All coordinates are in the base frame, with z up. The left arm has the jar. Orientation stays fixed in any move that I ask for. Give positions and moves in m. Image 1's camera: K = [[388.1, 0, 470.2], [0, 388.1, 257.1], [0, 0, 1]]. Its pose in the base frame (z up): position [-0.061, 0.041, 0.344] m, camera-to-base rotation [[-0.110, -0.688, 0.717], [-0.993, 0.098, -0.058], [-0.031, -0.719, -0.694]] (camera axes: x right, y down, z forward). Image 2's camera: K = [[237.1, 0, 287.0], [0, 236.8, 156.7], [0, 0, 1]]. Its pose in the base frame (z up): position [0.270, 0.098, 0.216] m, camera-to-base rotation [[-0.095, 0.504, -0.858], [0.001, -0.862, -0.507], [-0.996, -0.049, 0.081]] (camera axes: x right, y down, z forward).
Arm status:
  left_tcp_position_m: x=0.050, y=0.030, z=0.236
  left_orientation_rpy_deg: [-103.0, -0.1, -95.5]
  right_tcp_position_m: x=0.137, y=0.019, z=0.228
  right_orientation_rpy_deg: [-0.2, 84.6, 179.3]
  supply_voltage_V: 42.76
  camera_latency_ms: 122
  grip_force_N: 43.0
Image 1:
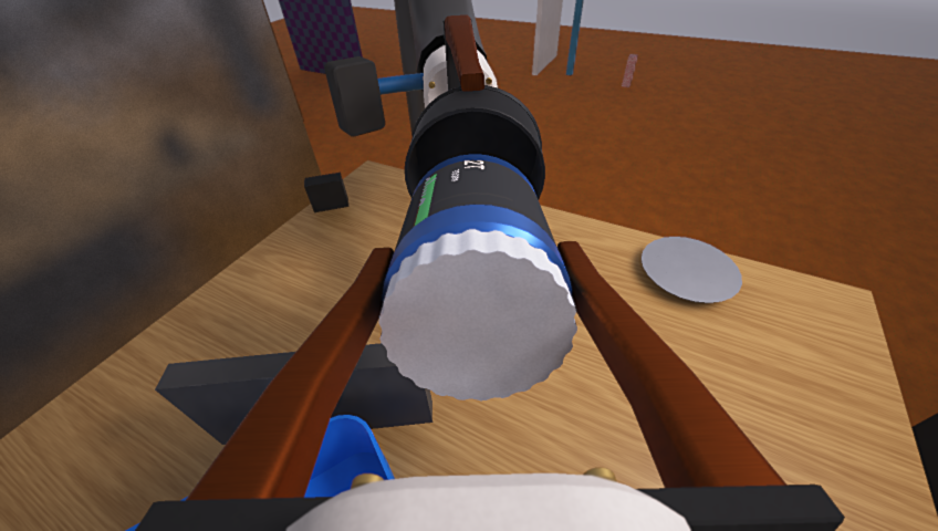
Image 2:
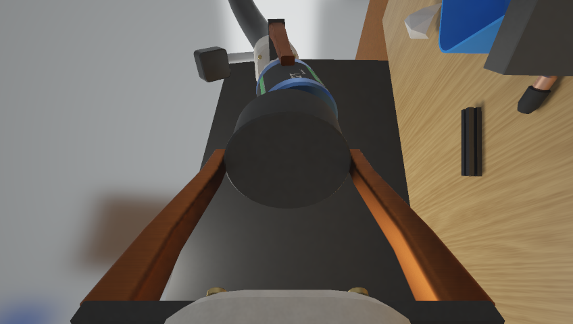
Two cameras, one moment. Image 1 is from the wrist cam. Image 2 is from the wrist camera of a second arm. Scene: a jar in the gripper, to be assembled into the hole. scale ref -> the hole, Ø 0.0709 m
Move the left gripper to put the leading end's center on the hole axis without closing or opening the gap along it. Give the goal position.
x=0.051, y=0.030, z=0.245

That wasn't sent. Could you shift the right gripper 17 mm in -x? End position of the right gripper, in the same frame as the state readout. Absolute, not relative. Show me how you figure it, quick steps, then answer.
Now at x=0.137, y=0.019, z=0.228
Move by x=-0.017, y=0.000, z=0.000
x: 0.137 - 0.017 = 0.120
y: 0.019 + 0.000 = 0.019
z: 0.228 + 0.000 = 0.228
Answer: x=0.120, y=0.019, z=0.228
